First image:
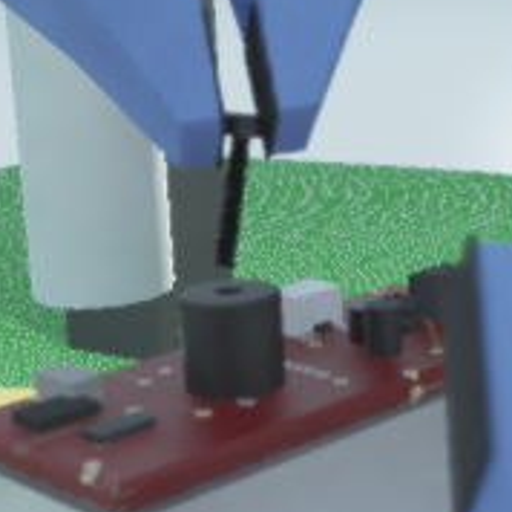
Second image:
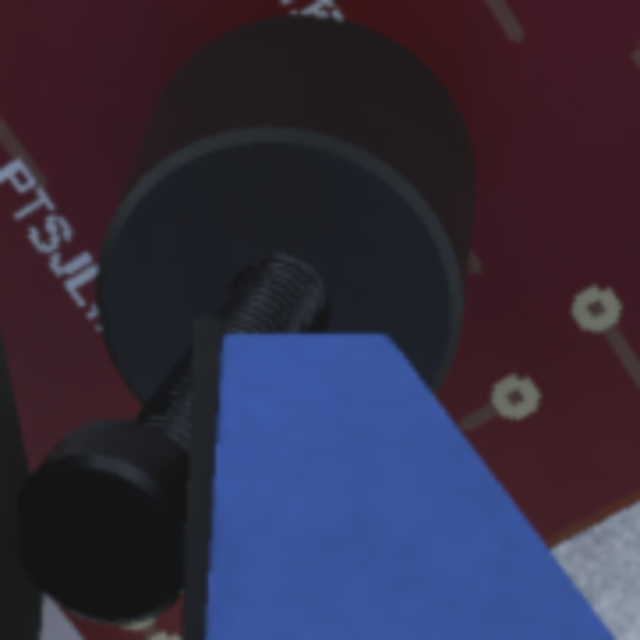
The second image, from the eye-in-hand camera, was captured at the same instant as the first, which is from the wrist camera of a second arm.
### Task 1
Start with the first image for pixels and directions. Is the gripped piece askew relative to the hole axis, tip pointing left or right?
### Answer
Left
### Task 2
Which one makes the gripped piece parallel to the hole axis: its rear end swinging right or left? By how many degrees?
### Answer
Left, 11°
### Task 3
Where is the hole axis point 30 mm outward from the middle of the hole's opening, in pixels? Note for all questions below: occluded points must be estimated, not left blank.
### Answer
(213, 58)
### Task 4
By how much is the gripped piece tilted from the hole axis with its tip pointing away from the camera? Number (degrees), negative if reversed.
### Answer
-1
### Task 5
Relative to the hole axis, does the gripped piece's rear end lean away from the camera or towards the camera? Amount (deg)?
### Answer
Away, 1°
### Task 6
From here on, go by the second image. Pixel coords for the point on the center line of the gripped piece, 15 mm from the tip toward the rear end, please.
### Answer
(147, 480)
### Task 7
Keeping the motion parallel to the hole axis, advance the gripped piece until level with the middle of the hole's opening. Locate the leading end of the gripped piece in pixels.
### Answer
(296, 247)
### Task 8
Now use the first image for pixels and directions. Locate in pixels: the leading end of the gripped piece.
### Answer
(224, 265)
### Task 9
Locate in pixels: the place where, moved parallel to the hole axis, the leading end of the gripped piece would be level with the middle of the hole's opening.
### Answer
(226, 295)
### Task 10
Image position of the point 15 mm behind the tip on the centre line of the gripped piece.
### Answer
(239, 148)
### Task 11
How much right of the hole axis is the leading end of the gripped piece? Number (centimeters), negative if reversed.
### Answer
-0.04
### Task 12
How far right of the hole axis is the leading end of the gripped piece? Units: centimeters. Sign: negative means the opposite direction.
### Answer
-0.04
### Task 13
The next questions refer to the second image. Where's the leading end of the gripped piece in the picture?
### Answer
(285, 291)
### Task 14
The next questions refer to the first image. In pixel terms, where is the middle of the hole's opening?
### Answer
(229, 290)
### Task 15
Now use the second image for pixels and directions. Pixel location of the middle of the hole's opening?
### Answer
(277, 308)
